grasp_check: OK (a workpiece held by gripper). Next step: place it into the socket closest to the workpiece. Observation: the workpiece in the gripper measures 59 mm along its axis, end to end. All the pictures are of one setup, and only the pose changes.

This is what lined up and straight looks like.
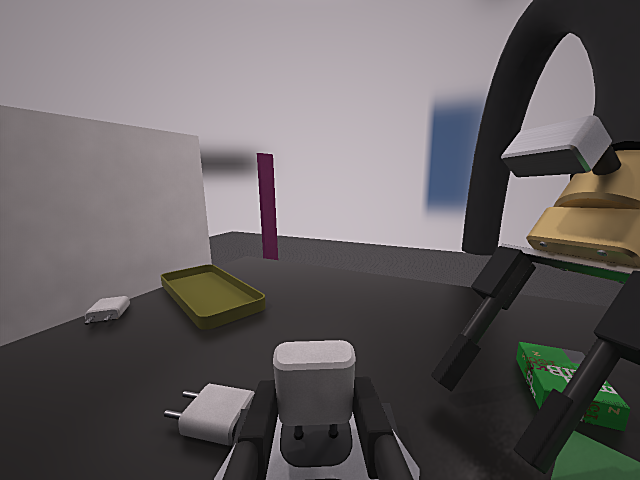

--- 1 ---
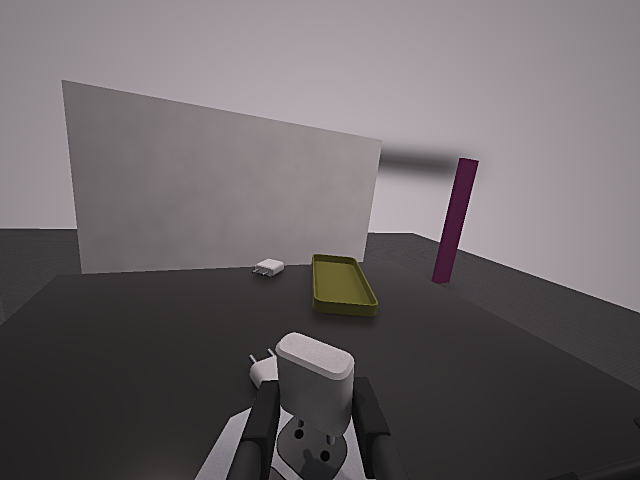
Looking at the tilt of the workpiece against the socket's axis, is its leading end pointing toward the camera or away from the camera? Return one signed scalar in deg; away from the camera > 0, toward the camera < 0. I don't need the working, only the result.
0

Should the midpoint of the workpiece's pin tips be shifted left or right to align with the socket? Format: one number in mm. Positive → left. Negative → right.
2.1

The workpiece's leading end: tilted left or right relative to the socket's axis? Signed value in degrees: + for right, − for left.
0

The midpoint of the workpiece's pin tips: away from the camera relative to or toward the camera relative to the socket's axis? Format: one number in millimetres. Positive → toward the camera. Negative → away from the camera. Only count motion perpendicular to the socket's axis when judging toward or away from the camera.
1.0
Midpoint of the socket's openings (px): [311, 444]
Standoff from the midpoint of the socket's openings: 11.9 mm

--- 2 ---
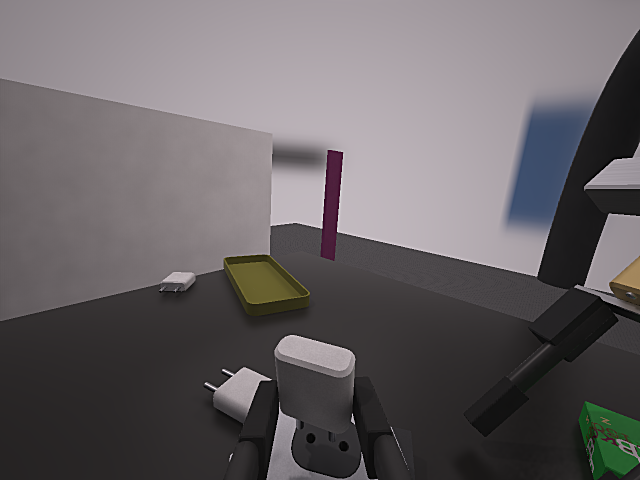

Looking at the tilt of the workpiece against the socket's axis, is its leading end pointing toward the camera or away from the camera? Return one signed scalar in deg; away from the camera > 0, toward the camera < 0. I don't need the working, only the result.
0

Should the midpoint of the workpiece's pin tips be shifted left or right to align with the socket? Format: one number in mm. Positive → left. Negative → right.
-6.4

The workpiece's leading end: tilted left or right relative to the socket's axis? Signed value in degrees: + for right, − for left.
2

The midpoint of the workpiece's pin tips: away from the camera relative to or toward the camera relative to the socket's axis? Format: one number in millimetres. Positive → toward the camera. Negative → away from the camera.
1.2
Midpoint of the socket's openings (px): [327, 442]
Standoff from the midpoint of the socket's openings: 10.2 mm
